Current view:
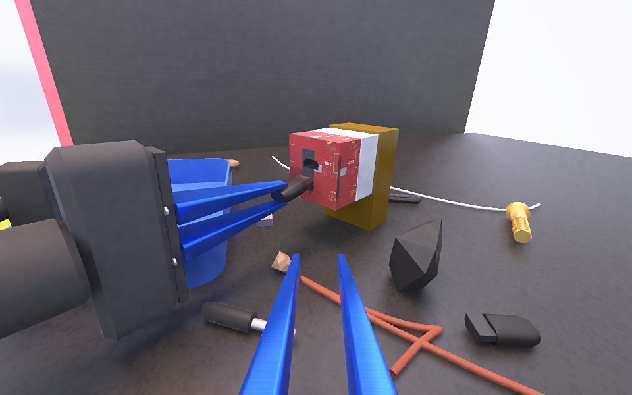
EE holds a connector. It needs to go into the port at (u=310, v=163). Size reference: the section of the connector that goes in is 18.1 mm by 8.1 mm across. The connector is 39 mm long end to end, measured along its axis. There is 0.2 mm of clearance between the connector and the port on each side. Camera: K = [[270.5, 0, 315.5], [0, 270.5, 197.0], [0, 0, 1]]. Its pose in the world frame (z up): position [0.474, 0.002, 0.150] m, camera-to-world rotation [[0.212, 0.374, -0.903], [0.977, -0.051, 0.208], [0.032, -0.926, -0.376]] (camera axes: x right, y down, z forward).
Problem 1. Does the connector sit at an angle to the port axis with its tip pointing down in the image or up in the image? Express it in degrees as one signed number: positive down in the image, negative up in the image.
-9
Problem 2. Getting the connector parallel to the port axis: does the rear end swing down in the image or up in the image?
Up
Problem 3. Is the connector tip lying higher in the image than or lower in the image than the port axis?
Lower
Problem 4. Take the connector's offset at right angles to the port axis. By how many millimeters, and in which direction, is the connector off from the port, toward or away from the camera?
8.3 mm away from the camera
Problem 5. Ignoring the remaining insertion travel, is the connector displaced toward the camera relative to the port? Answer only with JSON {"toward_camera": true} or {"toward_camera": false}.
{"toward_camera": false}
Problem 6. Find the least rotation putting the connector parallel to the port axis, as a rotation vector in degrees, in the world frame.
[-6, -4, -6]
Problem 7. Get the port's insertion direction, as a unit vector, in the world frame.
[-0.60, 0.80, 0.00]
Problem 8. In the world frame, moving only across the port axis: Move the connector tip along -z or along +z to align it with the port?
+z
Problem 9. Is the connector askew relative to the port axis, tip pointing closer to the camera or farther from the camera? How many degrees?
Farther, 2°
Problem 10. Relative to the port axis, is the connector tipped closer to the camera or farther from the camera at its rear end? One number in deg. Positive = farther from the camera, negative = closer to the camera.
-2
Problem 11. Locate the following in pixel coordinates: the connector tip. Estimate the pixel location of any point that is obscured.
[305, 180]
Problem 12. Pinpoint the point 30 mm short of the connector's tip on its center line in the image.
[284, 192]
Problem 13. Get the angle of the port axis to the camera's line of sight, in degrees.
44°
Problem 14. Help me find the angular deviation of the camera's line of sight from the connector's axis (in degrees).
45°
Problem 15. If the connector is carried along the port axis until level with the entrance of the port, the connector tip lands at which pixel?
[308, 179]
